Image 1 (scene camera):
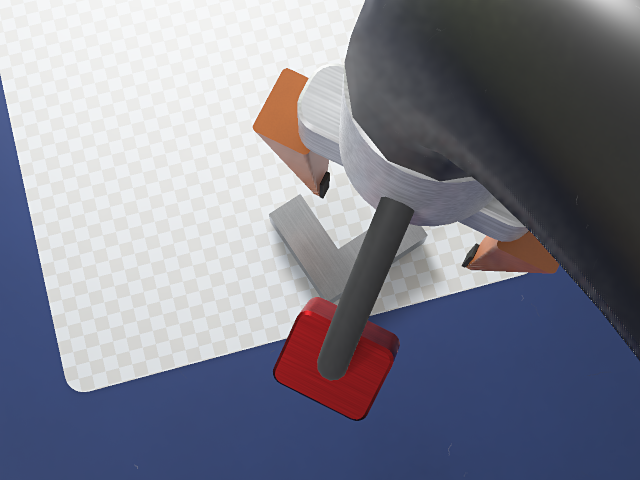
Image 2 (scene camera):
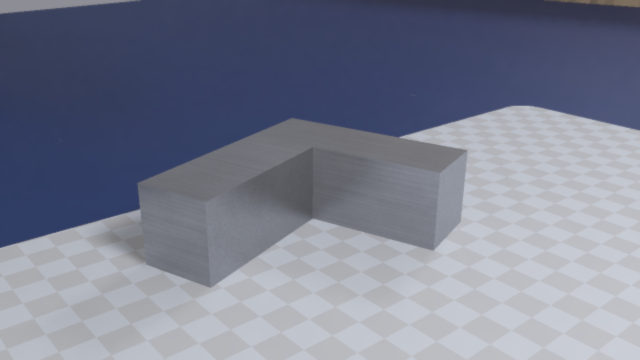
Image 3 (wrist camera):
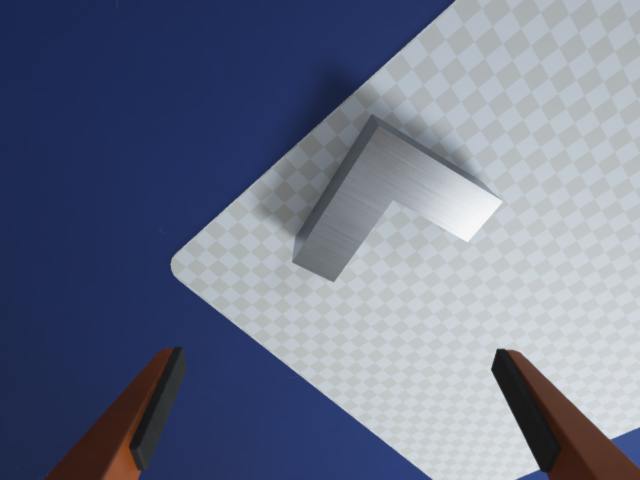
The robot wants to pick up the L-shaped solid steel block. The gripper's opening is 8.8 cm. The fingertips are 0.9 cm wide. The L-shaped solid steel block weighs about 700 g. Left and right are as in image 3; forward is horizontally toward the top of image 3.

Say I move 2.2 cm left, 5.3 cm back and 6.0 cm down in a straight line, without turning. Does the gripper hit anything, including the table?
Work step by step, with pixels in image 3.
Path of the gripper's tip: [339, 357] to [286, 345]
Height above the table: 12.0 cm to 5.9 cm
Nothing is in the way.
Answer: No.
